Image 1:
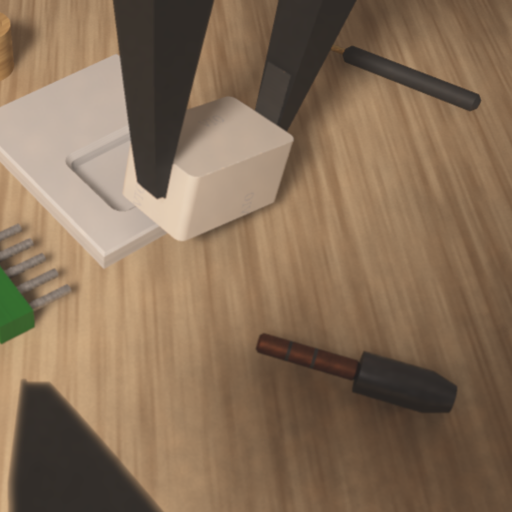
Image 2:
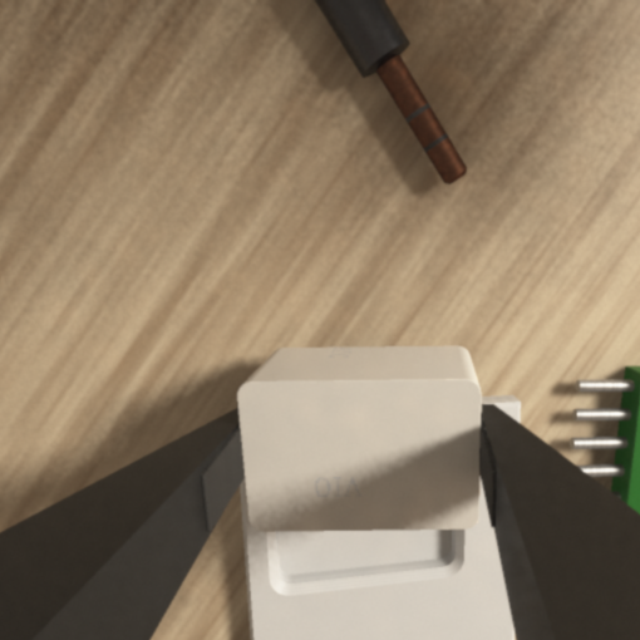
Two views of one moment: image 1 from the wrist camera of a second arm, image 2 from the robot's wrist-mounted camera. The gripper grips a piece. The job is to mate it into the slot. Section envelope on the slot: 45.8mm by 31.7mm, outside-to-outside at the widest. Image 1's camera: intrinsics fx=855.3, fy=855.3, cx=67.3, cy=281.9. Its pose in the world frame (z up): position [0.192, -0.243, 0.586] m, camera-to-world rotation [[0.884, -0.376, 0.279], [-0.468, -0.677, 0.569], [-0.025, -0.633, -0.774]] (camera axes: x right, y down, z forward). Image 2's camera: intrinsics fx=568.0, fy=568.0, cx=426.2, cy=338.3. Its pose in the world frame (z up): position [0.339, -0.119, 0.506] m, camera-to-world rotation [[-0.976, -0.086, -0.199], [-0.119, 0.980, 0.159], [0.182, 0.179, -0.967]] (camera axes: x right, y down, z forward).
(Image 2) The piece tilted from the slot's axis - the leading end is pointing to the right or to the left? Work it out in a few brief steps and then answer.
Leading end at [372, 411]
20 mm back along its center line: [364, 447]
If it were straight, that would be at [381, 441]
The difference has a component of 18.3 px to the left
At about 5.08 px/mm, that's 18.3 / 5.08 = 3.6 mm
Its tail end leans asin(3.6 / 20) = 10° that way, so its leading end points to the right
=> right
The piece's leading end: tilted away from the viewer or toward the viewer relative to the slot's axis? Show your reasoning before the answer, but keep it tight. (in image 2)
Leading end at [372, 411]
20 mm back along its center line: [364, 447]
If it were straight, that would be at [381, 441]
The difference has a component of 2.5 px away from the viewer
At about 4.75 px/mm, that's 2.5 / 4.75 = 0.5 mm
Its tail end leans asin(0.5 / 20) = 1° that way, so its leading end points toward the viewer
=> toward
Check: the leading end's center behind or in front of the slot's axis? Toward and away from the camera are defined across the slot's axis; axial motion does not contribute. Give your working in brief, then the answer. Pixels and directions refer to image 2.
Image 2: leading end at [372, 411], slot at [368, 522]
Image 1: leading end at [199, 196], slot at [144, 157]
Let g be the gap along the axis, d the offset away from image 2's camera, and s the offset to the right in image 2
s ≈ 6.5 mm
In image 2 it looks -24.1 mm out along the axis: 0.48 g + 0.88 d - 0.04 s = -24.1
In image 1 it looks -12.1 mm out along the axis: 0.74 g + 0.43 d - 0.52 s = -12.1
Solving: g = 5.8 mm, d = -30.3 mm
=> in front
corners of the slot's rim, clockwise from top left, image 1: [67, 159], [165, 110], [221, 155], [120, 209]
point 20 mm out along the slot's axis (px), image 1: [146, 114]
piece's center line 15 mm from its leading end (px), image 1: [207, 159]
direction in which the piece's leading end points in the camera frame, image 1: [-0.08, 0.74, 0.67]
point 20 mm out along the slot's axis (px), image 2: [376, 567]
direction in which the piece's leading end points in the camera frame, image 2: [-0.01, -0.24, 0.97]
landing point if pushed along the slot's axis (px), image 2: [370, 404]
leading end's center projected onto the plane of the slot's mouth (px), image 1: [197, 208]
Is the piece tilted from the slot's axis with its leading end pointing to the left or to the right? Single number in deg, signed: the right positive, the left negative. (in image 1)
-5
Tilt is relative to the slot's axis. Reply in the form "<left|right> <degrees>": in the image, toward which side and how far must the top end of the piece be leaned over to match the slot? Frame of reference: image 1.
left 5
